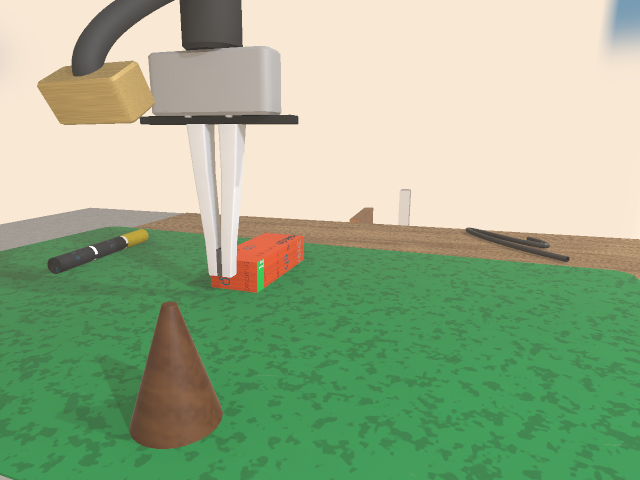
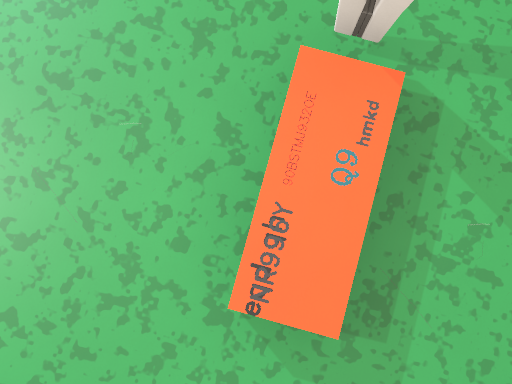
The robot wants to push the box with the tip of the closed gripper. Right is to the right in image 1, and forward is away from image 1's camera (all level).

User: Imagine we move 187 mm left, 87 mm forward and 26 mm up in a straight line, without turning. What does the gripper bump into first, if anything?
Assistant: Nothing
